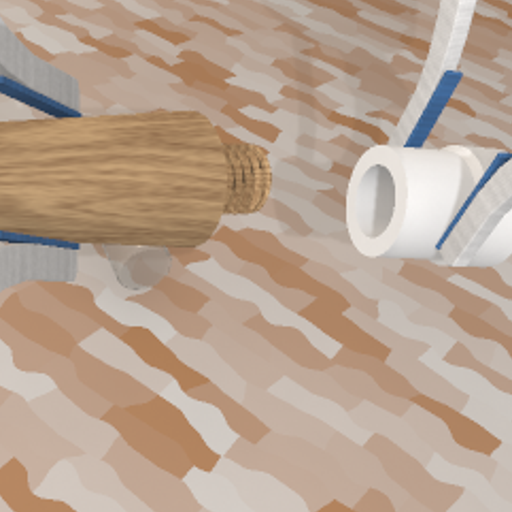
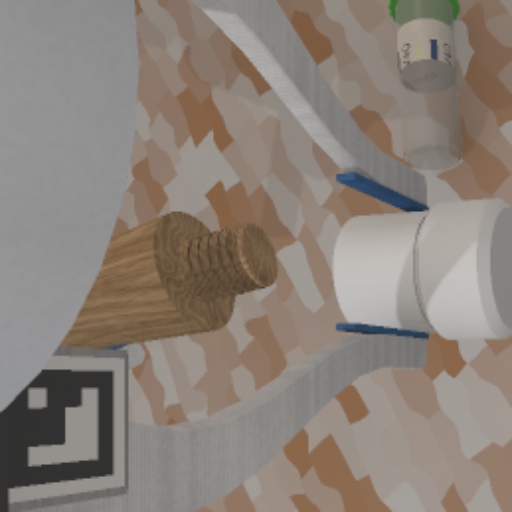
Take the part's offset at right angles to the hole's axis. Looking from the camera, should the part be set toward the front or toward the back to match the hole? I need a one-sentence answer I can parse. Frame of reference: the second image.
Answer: It should be set toward the front.

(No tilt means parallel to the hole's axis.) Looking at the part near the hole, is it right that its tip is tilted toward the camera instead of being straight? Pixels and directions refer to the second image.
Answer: No

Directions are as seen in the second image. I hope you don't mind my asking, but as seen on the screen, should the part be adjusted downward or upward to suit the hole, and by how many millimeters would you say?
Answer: Downward, 6.0 mm

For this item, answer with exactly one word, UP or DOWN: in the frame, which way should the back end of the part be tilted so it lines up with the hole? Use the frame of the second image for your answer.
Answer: UP
